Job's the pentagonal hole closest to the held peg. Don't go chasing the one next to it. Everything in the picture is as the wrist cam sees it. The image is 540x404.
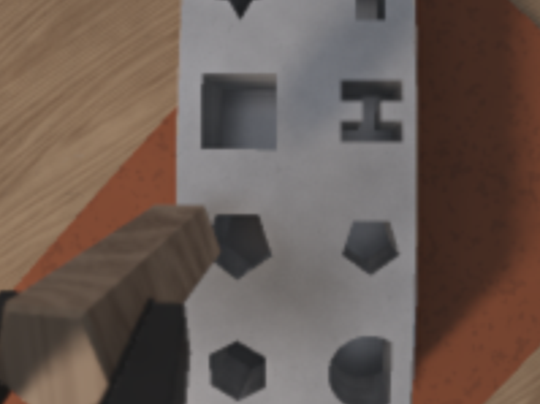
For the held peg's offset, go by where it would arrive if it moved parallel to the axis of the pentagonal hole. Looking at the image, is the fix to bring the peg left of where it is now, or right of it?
The fix is to bring it right.

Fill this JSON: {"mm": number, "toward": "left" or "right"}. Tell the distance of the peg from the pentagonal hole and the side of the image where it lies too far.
{"mm": 12.6, "toward": "left"}

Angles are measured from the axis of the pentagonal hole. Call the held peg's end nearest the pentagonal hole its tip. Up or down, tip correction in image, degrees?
Down 8°

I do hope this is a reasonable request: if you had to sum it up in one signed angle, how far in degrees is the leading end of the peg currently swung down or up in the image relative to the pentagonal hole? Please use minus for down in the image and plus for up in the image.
+8°

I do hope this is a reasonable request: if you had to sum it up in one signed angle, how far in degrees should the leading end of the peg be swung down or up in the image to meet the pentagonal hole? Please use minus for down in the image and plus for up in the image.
-8°

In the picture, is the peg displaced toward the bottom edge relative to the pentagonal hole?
No
